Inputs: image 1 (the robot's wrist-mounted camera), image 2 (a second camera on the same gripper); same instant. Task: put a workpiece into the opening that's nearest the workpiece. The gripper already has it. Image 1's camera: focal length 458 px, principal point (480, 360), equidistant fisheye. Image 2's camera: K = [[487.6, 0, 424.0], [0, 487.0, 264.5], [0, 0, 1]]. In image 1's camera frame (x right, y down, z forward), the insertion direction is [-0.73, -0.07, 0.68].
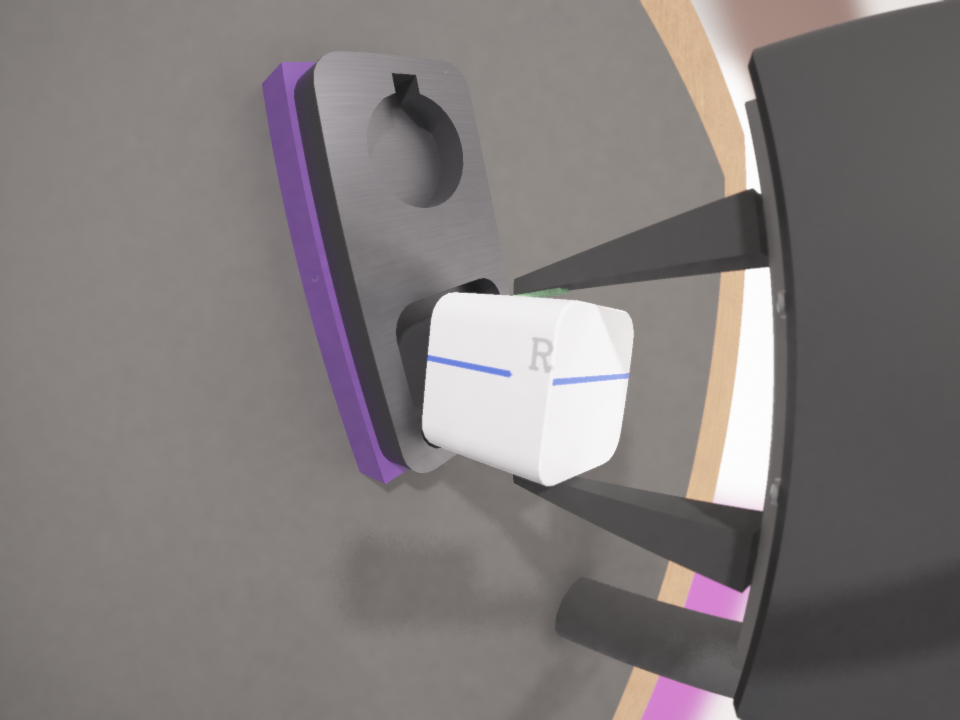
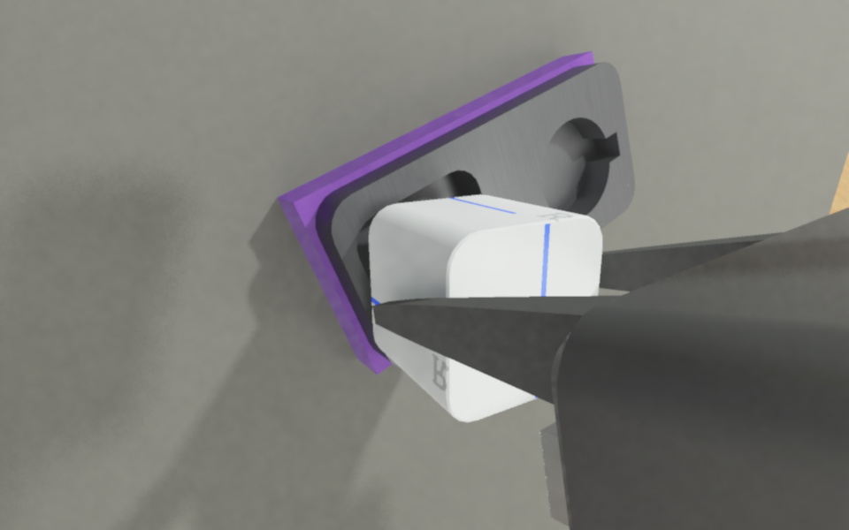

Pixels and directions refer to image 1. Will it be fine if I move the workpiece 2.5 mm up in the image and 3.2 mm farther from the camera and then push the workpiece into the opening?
Not yet. That move goes the wrong way. Swing the workpiece's tail end 3.9 degrees up in the image, pivoting on its leading end. Turn it 20.5 degrees counterclockwise, as seen from its tail end. Shift the workpiece 2.5 mm up in the image and 3.2 mm closer to the camera. Then guide it straight in.

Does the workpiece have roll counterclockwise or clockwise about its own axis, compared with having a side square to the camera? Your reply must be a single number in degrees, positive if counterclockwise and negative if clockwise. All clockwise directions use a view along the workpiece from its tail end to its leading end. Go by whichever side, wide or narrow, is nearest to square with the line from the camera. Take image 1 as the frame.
+8.6

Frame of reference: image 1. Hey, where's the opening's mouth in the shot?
(463, 360)

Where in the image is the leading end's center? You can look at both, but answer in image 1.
(478, 369)

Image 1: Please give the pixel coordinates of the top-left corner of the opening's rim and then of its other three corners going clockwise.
(389, 310), (496, 272), (519, 397), (428, 458)

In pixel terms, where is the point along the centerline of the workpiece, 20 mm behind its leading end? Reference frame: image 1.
(525, 378)

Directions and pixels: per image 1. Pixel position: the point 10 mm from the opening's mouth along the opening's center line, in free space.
(485, 362)

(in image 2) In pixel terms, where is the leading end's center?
(439, 273)

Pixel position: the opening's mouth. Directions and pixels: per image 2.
(438, 260)

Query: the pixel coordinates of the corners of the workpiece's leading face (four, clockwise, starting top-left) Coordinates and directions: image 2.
(368, 208), (500, 194), (496, 325), (375, 357)

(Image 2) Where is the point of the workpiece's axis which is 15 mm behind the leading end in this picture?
(464, 285)

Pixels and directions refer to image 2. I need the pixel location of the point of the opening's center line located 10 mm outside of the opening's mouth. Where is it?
(455, 266)

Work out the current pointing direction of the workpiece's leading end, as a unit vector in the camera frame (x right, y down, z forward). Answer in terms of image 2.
[-0.49, -0.24, 0.84]

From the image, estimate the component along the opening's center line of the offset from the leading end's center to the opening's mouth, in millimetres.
4.6

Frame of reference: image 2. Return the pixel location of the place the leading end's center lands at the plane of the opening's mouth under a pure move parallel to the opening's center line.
(431, 270)

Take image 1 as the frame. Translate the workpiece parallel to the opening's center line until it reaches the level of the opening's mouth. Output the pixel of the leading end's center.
(469, 368)

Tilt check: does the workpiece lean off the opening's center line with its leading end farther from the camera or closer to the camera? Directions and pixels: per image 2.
Farther
